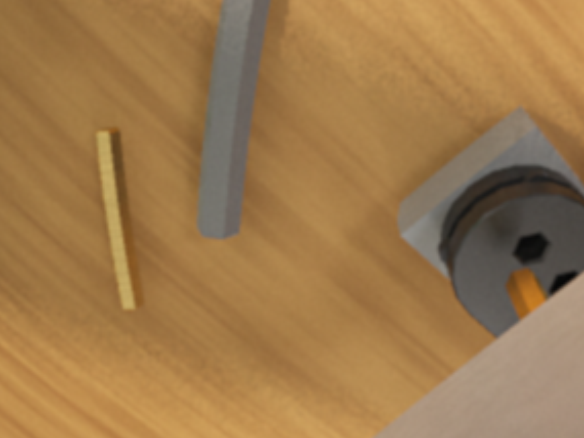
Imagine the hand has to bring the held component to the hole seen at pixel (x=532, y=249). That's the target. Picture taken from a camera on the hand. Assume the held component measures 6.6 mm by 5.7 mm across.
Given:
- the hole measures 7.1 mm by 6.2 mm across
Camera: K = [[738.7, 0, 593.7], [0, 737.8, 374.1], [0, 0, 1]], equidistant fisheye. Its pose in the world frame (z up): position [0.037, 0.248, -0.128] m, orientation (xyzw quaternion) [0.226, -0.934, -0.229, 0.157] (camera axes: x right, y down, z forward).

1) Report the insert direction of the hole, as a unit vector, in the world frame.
[0.25, -0.11, -0.96]
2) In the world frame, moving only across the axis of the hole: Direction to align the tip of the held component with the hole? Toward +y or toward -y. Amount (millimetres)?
4 mm -y
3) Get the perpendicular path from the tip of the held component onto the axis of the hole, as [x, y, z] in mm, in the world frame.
[-2.9, -3.7, -0.3]
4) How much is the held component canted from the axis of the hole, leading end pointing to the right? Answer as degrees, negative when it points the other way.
-0.3
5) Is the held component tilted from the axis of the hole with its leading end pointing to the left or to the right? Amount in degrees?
0.3° left
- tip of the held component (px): (520, 280)
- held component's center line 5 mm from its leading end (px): (528, 295)
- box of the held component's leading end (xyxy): [505, 266, 536, 293]
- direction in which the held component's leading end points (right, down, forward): [-0.34, -0.65, 0.68]
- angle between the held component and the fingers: 29.7°
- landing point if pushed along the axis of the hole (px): (511, 259)
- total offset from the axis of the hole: 5 mm
